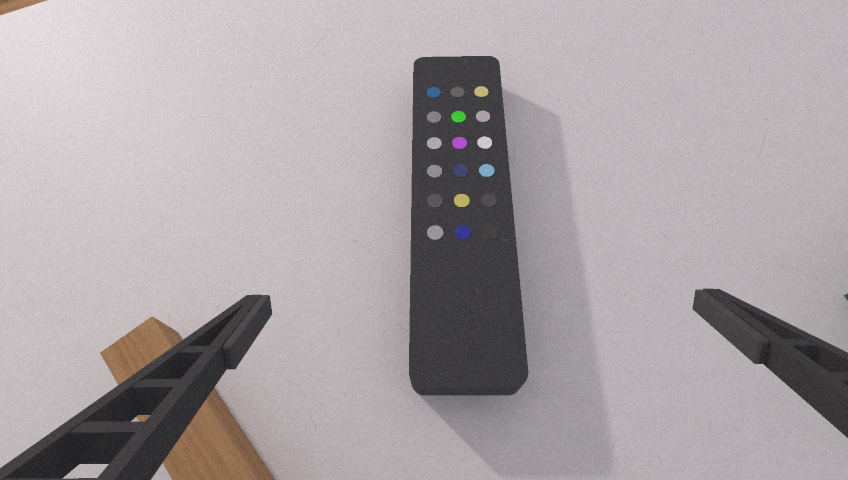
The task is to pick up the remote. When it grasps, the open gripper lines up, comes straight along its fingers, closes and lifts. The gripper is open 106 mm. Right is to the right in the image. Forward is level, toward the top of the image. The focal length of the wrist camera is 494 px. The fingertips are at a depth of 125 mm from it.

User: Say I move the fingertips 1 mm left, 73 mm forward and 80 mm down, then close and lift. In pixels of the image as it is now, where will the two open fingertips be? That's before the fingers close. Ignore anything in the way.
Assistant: (342, 211) and (571, 208)

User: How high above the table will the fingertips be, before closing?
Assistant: 9 mm

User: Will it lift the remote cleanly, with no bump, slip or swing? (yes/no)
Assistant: yes
